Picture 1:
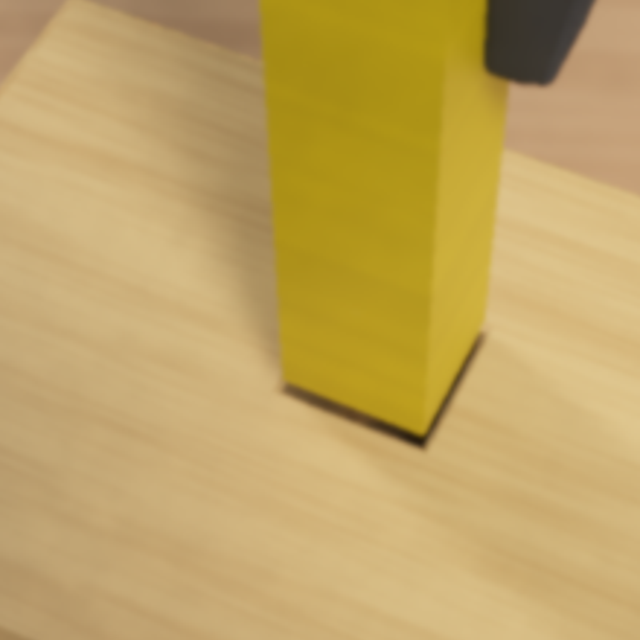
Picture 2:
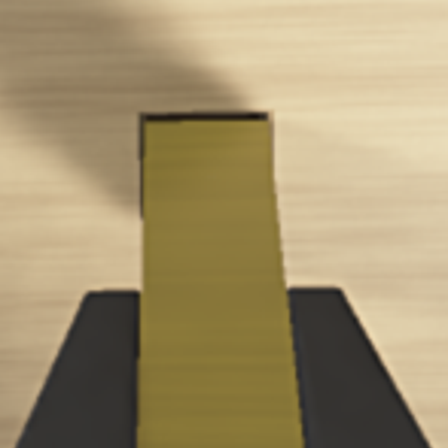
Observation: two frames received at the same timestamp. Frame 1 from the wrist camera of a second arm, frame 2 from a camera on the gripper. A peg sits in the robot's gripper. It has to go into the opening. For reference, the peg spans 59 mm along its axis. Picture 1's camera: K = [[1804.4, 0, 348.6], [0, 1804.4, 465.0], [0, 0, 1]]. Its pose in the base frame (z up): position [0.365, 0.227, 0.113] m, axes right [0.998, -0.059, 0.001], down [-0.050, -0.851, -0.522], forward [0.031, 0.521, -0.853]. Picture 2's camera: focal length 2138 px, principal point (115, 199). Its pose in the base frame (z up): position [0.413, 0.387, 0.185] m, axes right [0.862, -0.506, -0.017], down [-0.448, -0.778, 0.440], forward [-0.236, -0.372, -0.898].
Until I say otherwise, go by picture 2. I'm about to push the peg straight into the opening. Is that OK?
Yes. It's lined up and straight, so guide it straight in.
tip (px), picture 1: (384, 349)
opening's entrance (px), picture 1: (384, 358)
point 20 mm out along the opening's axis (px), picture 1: (389, 190)
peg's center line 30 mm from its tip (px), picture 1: (391, 73)
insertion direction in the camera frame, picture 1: [0.00, 0.52, 0.85]
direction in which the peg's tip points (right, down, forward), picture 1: [0.00, 0.52, 0.85]
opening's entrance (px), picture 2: (206, 171)
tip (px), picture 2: (207, 176)
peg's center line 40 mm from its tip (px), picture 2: (215, 391)
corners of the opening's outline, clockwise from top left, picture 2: (143, 116), (269, 114), (268, 225), (146, 227)
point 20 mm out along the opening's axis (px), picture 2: (211, 267)
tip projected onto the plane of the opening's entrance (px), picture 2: (207, 171)
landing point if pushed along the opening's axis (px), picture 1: (384, 358)
